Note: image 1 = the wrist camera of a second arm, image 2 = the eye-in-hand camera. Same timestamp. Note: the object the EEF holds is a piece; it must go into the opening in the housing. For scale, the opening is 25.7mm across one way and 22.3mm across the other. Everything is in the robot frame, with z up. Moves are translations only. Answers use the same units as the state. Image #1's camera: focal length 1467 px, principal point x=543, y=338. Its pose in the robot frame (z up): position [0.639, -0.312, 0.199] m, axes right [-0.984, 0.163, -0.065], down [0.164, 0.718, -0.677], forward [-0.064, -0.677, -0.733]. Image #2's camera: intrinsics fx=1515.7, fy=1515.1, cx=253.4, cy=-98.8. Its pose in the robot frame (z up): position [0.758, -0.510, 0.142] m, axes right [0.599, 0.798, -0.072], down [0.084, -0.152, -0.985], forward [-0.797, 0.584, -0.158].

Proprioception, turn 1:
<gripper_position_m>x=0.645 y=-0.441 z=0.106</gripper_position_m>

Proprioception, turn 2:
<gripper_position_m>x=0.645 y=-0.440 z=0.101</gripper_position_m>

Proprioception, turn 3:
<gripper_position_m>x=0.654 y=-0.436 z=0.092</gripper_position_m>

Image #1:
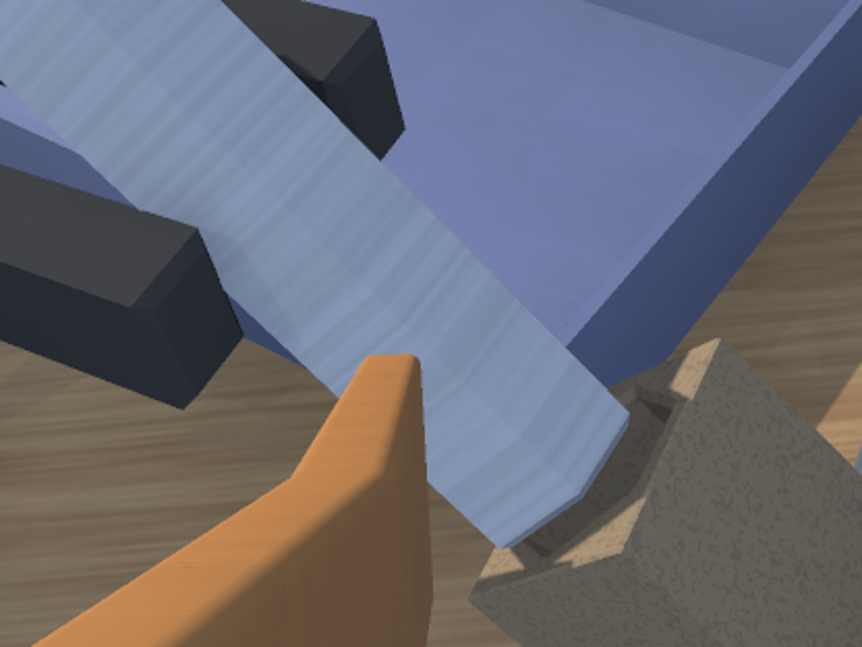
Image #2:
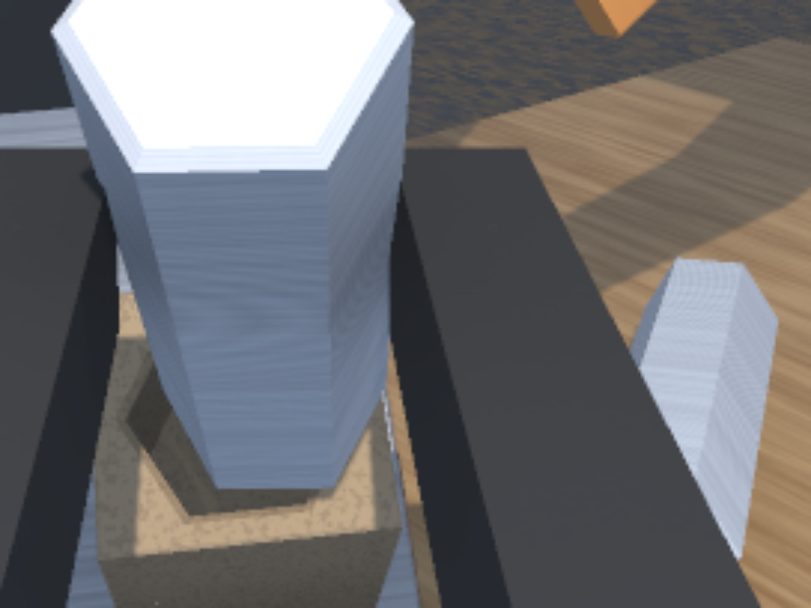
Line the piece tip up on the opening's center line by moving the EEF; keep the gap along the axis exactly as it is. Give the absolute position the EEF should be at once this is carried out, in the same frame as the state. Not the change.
x=0.652 y=-0.440 z=0.092
